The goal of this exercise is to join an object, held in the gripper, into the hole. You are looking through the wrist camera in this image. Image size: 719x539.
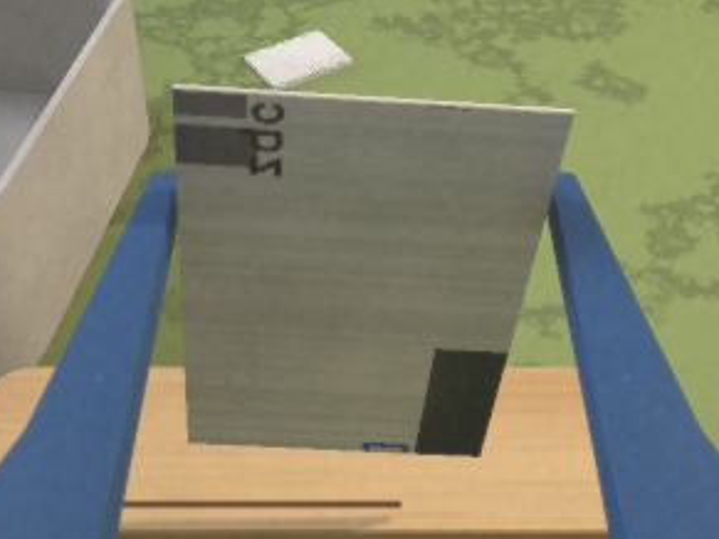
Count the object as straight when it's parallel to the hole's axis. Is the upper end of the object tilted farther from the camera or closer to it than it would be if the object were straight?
closer
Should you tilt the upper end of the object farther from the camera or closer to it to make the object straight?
farther
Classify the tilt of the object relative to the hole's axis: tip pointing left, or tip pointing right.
left
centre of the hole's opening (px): [259, 504]
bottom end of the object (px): [334, 448]
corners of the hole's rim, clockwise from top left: [122, 500], [397, 500], [397, 508], [120, 508]
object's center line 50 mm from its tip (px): [355, 272]
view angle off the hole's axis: 35°
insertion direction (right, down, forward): [0.00, 0.80, 0.59]
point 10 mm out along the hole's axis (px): [256, 472]
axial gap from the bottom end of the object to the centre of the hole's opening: 17 mm
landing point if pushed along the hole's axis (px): [336, 503]
